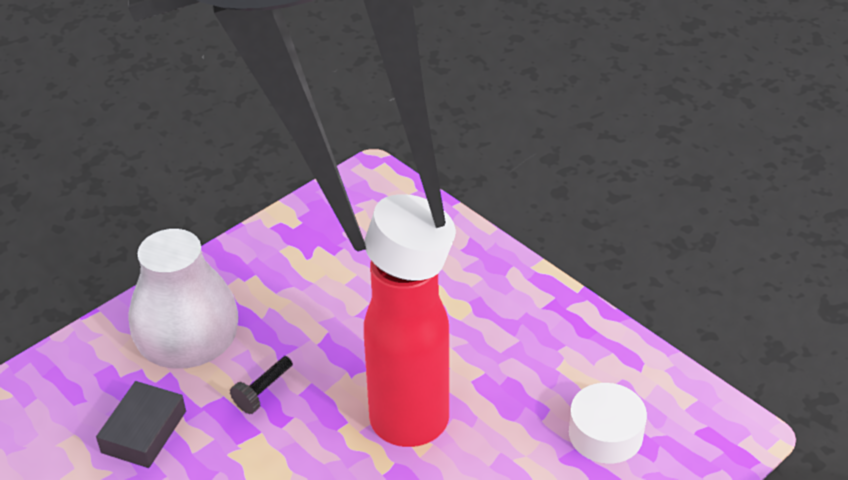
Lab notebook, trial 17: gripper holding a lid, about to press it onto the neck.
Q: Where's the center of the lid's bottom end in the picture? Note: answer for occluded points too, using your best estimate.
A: (404, 251)
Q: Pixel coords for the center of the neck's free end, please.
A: (404, 263)
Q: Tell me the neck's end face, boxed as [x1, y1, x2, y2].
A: [371, 240, 437, 286]
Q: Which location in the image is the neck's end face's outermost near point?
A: (405, 286)
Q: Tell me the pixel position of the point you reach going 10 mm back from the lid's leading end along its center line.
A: (411, 231)
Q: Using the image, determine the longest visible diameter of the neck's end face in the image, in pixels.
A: 66 px
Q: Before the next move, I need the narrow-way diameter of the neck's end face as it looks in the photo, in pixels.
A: 46 px
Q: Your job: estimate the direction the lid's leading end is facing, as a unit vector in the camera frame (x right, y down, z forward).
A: [-0.28, 0.73, 0.62]
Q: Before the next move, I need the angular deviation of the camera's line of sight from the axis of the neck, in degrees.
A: 46 degrees
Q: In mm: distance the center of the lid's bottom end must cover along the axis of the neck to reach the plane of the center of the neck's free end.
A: 7.8 mm
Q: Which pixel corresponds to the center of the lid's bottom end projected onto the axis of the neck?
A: (403, 248)
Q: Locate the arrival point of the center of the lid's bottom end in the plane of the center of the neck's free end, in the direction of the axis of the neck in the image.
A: (404, 266)
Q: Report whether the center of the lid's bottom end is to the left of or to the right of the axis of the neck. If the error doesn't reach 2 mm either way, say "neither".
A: neither
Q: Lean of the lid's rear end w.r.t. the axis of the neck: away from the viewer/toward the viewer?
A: Away
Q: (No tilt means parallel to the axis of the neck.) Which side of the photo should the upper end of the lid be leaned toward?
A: The left.
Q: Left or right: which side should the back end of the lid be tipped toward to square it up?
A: Left
